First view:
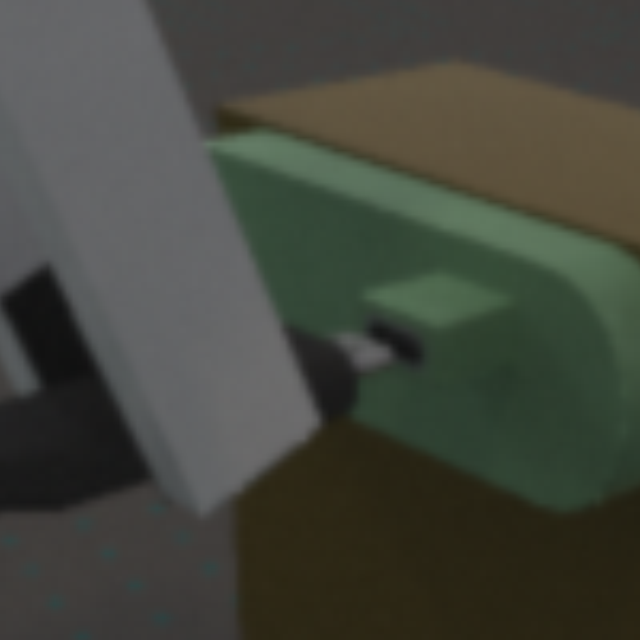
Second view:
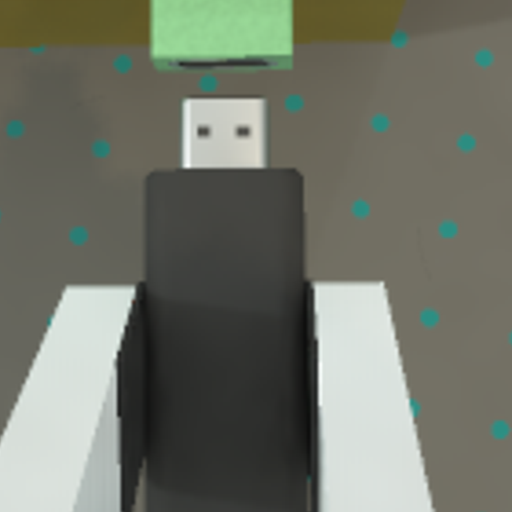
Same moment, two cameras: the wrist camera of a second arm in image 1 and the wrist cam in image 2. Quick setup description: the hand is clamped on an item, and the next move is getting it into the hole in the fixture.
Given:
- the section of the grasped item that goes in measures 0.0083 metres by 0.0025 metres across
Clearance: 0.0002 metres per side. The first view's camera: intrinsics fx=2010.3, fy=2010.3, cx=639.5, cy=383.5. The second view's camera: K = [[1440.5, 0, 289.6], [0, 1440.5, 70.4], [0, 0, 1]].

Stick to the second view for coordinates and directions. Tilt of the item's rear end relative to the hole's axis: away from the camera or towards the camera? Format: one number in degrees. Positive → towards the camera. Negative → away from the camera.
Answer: -1

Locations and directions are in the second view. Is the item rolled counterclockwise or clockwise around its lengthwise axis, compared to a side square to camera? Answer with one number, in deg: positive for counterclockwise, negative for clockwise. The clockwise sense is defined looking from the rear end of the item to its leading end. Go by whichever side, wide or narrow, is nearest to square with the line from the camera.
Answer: 2

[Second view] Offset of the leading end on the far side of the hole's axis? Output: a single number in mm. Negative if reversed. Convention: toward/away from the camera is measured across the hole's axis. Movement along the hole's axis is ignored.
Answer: 0
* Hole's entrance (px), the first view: (394, 342)
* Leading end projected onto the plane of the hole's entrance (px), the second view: (223, 63)
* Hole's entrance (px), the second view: (223, 63)
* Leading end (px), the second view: (223, 98)
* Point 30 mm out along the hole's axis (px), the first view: (150, 415)
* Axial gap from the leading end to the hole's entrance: 3 mm
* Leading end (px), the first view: (370, 349)
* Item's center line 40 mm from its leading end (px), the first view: (24, 457)
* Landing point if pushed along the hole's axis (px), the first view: (394, 342)
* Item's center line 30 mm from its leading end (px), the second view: (226, 424)
